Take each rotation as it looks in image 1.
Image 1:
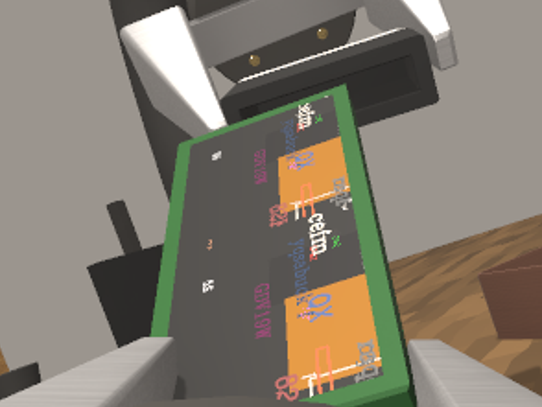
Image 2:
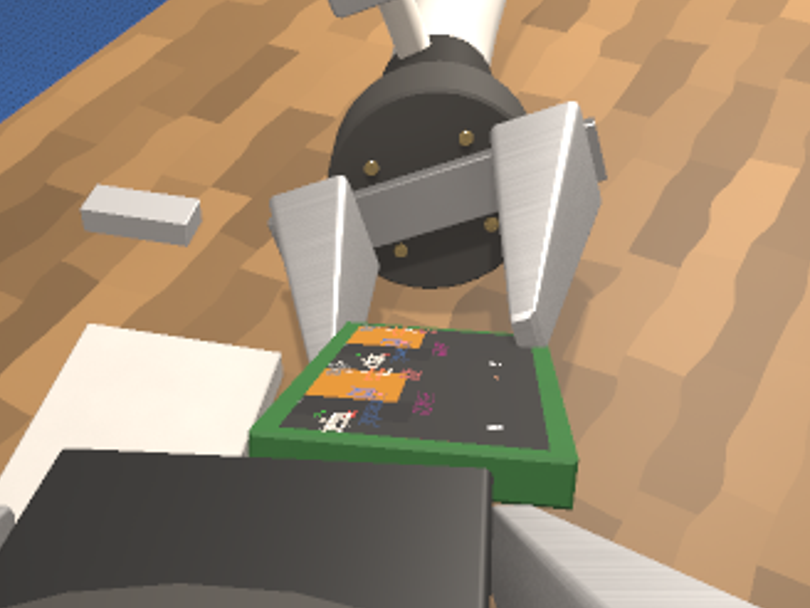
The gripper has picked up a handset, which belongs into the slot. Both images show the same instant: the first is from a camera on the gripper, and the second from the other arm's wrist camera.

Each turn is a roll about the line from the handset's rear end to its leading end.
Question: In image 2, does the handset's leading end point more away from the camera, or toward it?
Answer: toward
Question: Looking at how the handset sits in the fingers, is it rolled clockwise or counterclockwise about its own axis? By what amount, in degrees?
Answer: counterclockwise, 19.6 degrees
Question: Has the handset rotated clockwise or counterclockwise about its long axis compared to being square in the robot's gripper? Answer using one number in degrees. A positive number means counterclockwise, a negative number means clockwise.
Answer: 19.6
